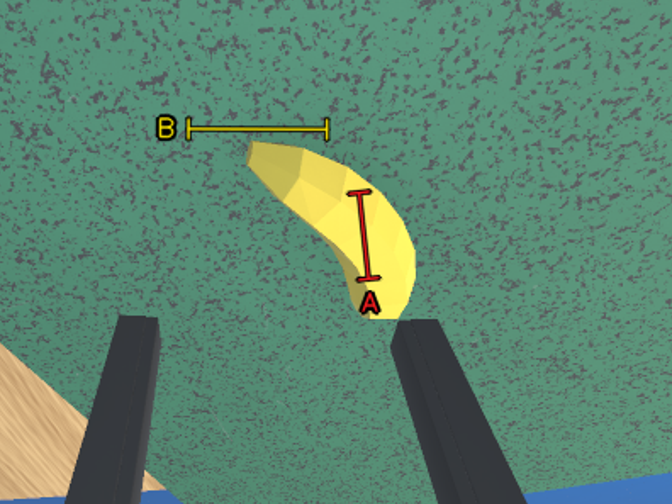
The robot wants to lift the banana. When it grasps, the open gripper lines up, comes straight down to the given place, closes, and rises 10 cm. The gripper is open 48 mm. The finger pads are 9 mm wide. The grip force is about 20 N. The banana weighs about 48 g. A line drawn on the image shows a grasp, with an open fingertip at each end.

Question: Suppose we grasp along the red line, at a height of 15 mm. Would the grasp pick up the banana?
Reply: No
